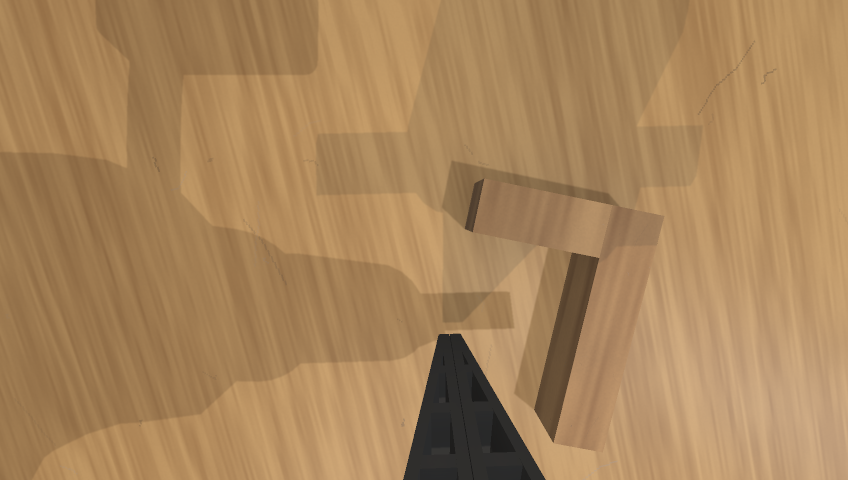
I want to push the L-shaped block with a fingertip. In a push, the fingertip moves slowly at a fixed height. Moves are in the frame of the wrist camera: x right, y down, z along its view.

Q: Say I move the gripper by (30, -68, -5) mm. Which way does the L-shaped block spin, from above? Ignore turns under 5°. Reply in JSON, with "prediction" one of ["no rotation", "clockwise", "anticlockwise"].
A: {"prediction": "clockwise"}

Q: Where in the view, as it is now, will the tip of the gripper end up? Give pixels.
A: (541, 145)

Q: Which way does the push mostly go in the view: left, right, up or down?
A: up

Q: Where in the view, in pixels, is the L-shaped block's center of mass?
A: (572, 288)

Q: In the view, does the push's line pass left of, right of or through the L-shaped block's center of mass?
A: Left of it

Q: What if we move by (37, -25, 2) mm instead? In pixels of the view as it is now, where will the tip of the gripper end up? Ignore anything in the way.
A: (553, 272)

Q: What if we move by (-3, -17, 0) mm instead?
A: (441, 296)
